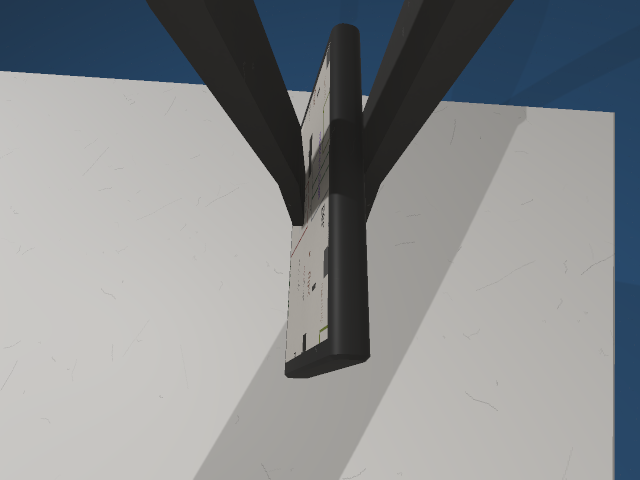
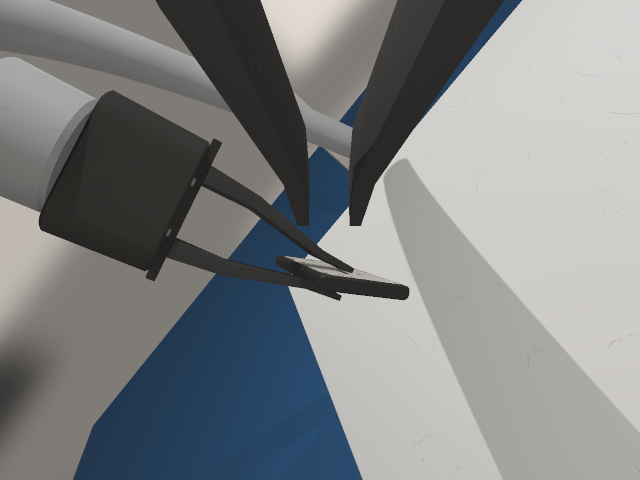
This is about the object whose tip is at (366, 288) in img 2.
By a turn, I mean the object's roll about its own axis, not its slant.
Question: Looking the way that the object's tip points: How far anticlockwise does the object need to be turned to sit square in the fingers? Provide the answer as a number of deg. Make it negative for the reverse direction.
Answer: 16
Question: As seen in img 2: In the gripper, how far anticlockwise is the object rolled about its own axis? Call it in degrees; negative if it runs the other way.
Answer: 16
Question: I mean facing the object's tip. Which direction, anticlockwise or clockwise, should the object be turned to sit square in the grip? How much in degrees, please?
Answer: 16 degrees clockwise
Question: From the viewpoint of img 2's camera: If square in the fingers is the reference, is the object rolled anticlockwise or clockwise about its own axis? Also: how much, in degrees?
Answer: 16 degrees anticlockwise
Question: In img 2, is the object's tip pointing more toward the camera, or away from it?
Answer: Toward
